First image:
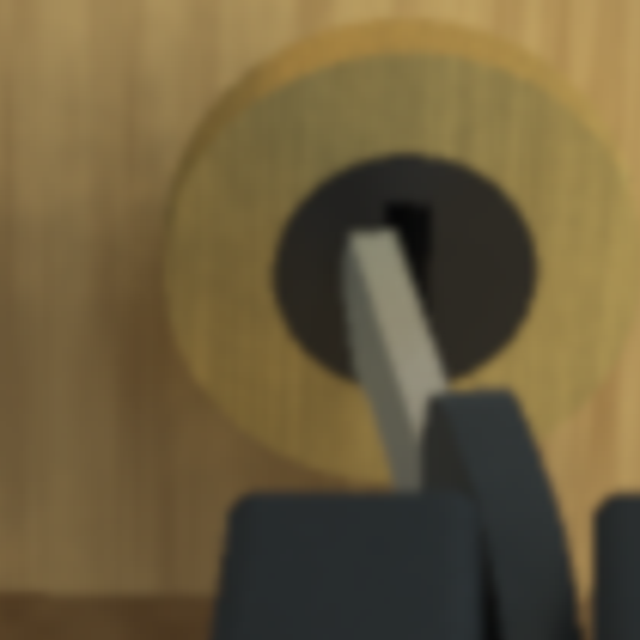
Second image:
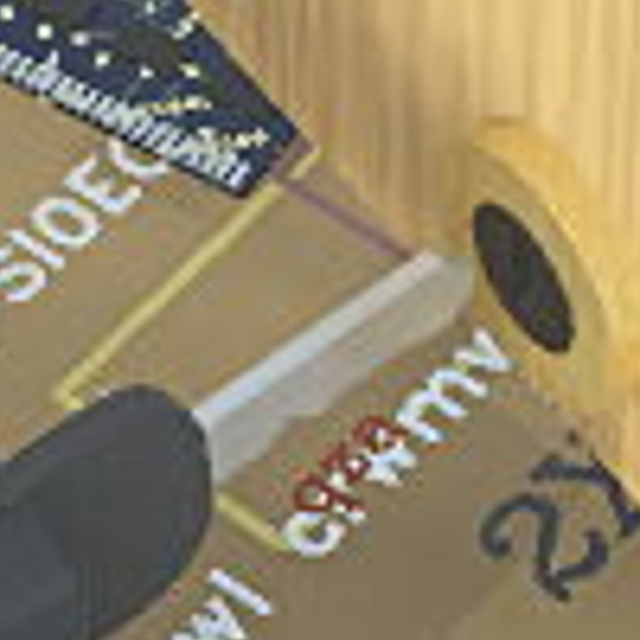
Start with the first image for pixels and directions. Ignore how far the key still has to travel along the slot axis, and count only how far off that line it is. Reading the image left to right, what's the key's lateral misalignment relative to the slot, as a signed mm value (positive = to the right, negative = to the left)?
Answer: -2.0 mm
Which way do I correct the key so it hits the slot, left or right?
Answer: right
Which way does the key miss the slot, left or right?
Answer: left
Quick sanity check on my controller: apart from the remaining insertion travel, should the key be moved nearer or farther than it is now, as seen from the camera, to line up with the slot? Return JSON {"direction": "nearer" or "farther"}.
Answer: {"direction": "farther"}
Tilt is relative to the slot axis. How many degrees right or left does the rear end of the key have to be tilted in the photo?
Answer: 6° left.
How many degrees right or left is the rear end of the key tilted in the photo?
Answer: 6° right.
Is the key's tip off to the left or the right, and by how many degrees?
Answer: The left, 6°
